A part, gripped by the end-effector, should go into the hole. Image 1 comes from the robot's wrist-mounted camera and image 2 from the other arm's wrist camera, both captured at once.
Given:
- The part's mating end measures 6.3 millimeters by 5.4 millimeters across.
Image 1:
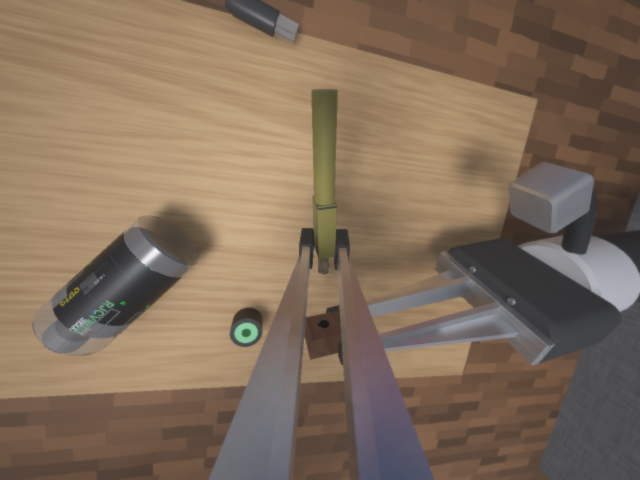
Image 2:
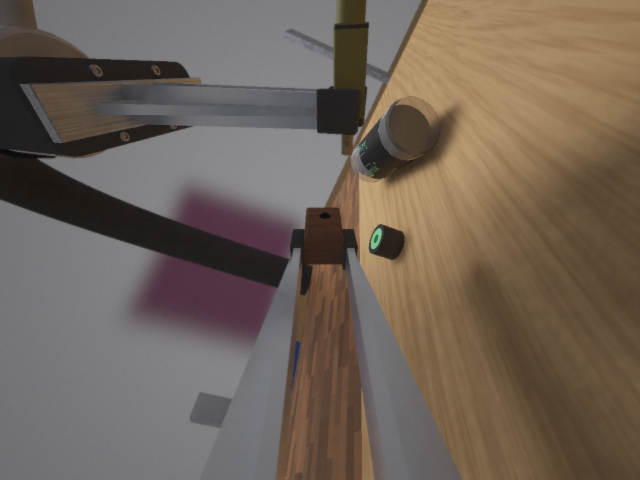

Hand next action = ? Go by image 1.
Swing the part's tail end 2° away from the camera, pivoting on its tip. Move the part 2 mm right and 10 mm toward the camera. Then slide it straight in.

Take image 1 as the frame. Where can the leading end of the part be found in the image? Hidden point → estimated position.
[324, 271]

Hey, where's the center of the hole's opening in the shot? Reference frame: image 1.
[324, 323]

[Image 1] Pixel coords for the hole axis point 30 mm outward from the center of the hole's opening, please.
[326, 289]

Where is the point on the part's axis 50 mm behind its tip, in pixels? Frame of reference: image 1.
[324, 194]

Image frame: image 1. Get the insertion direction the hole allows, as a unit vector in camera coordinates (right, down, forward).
[-0.02, 0.84, 0.54]

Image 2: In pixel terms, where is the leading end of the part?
[346, 154]

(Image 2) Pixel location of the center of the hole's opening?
[325, 215]

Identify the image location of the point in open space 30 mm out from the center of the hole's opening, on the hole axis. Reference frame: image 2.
[325, 162]

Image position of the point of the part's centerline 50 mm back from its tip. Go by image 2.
[350, 15]

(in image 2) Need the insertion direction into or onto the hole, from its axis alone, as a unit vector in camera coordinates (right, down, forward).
[0.01, 0.83, 0.56]

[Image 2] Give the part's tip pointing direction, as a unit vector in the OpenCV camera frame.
[0.03, 0.85, 0.52]

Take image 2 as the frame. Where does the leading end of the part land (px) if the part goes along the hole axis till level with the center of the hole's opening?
[343, 217]

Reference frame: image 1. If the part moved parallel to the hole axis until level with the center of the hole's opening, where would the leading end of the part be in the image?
[322, 310]

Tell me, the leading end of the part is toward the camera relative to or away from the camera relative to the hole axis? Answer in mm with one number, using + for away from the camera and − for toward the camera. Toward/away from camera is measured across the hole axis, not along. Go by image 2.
-1

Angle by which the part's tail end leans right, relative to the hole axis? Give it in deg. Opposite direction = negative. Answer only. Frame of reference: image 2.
-2

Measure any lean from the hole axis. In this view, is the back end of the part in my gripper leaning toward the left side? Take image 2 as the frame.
Yes
